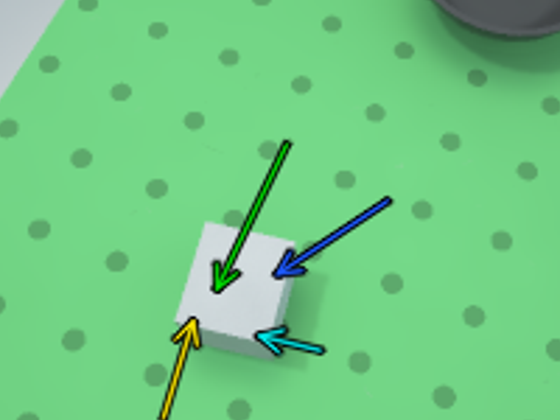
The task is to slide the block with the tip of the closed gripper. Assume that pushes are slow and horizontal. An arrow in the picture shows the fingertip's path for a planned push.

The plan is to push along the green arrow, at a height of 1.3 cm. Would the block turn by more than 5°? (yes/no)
yes
